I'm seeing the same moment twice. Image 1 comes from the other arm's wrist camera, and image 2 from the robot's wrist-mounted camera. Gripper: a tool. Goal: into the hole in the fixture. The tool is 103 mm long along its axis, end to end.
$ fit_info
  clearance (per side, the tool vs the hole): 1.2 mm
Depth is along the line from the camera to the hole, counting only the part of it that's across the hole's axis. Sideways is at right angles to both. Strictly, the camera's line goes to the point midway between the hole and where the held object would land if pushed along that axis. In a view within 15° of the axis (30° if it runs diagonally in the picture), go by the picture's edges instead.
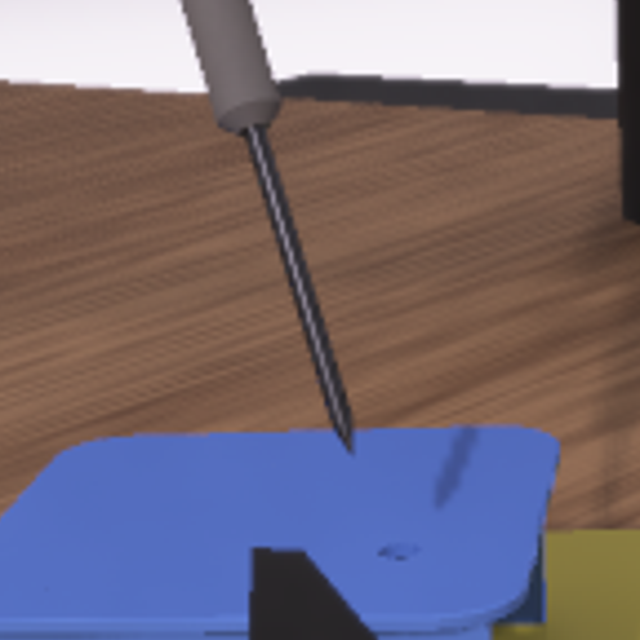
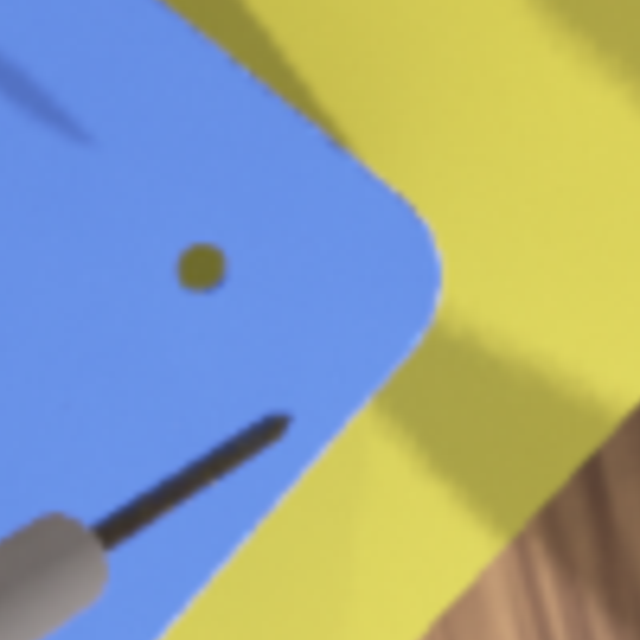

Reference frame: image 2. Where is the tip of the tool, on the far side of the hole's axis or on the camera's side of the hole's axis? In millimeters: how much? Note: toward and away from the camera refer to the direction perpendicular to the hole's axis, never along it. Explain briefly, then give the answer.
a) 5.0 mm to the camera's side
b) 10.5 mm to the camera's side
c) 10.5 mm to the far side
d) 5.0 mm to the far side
Image 2: tip at [291, 415], hole at [201, 269]
Image 1: tip at [352, 455], hole at [399, 550]
Let g be the gap along the axis, d the offset away from image 2's camera, and s the offset to the right in image 2
s ≈ 3.4 mm
In image 2 it looks 14.4 mm out along the axis: 0.29 g + 0.96 d - 0.03 s = 14.4
In image 1 it looks 10.9 mm out along the axis: 0.94 g - 0.26 d - 0.23 s = 10.9
Solving: g = 15.3 mm, d = 10.5 mm
Answer: c

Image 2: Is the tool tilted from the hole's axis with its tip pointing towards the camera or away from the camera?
Away

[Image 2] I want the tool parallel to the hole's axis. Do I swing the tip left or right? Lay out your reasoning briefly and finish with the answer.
Tip at [291, 415]
30 mm back along its center line: [130, 518]
If it were straight, that would be at [338, 549]
The difference has a component of 188.0 px left
At about 13.2 px/mm, that's 188.0 / 13.2 = 14.2 mm
Its tail end leans asin(14.2 / 30) = 28° that way, so its tip points right
Answer: Left
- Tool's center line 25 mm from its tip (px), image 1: [289, 245]
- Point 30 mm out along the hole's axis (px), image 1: [381, 300]
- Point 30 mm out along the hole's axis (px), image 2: [234, 375]
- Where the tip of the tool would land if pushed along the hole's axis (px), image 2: [271, 360]
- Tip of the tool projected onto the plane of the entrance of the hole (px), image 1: [362, 584]

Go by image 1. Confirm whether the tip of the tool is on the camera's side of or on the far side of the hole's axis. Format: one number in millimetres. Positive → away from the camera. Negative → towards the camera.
-10.0

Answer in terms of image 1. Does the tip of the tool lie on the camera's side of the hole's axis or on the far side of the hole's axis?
Camera's side
